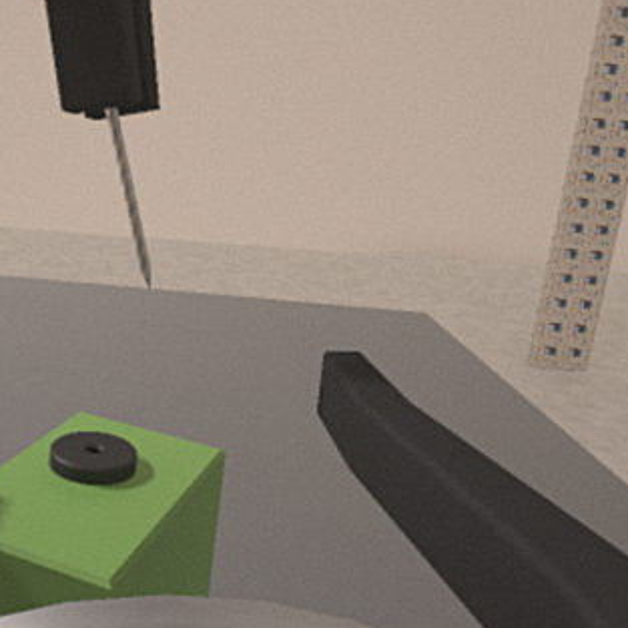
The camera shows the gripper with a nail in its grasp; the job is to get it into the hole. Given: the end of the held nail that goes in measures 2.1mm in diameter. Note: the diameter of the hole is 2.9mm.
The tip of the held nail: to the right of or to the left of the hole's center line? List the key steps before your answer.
Lower end at (149, 288), hole at (94, 448)
Gap along the axis ≈ 29.9 mm
Pushed straight in, it lands at (135, 440)
Its miss has a component of 40.6 px to the right
Scale that way ≈ 5.35 px/mm
Offset = 40.6 / 5.35 = 7.6 mm
=> right
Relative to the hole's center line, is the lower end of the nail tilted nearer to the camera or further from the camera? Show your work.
If it were straight, the nail would be seen about 76° from end-on
It's seen about 81° from end-on
Its top leans 81 - 76 = 5° further from the camera, so its lower end points nearer to the camera
=> nearer
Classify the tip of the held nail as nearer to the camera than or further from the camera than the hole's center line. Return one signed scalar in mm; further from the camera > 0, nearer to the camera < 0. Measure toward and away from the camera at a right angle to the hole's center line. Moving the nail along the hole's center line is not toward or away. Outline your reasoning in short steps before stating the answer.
Lower end at (149, 288), hole at (94, 448)
Gap along the axis ≈ 29.9 mm
Pushed straight in, it lands at (135, 440)
Its miss has a component of 12.5 px further from the camera
Scale that way ≈ 2.28 px/mm
Offset = 12.5 / 2.28 = 5.5 mm
=> 5.5
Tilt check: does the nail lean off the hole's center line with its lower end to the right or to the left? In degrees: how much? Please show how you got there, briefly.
Lower end at (149, 288)
30 mm back along its center line: (114, 124)
If it were straight, that would be at (165, 121)
The difference has a component of 50.4 px to the left
At about 5.72 px/mm, that's 50.4 / 5.72 = 8.8 mm
Its top leans asin(8.8 / 30) = 17° that way, so its lower end points to the right
=> right, 17°
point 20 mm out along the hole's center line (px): (102, 345)
